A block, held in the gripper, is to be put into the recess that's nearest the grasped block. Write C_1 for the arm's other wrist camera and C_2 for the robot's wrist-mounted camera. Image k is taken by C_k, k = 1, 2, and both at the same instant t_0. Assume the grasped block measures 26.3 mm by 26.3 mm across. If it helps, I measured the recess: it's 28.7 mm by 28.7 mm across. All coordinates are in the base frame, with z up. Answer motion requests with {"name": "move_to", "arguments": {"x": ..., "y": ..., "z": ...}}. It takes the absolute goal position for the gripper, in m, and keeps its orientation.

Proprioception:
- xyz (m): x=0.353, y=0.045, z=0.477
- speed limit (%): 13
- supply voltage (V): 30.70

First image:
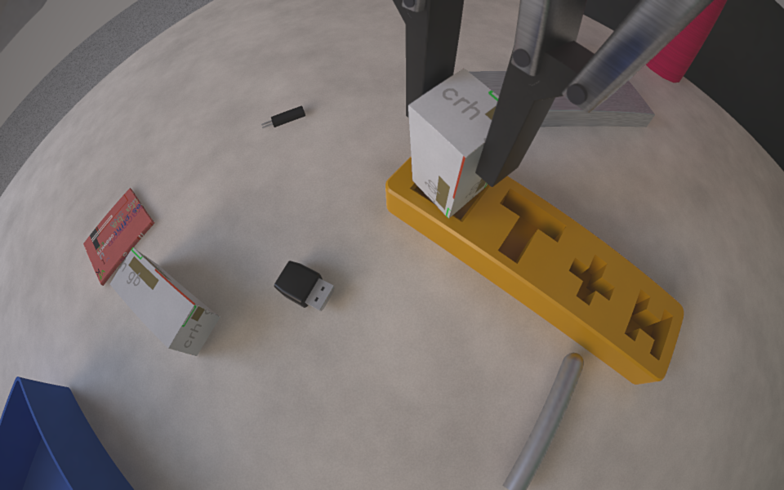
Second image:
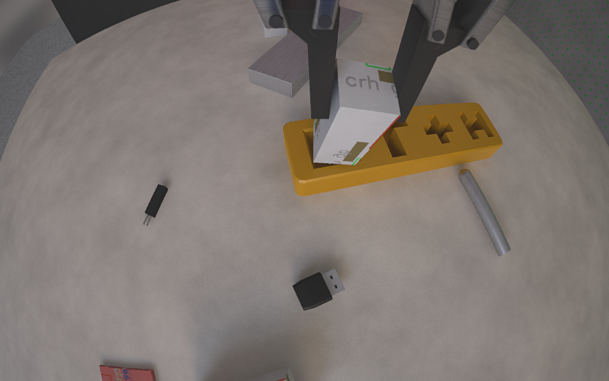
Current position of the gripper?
x=0.353, y=0.045, z=0.477

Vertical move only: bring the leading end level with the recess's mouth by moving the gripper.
{"name": "move_to", "arguments": {"x": 0.353, "y": 0.045, "z": 0.471}}

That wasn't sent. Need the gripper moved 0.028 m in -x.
{"name": "move_to", "arguments": {"x": 0.325, "y": 0.045, "z": 0.477}}
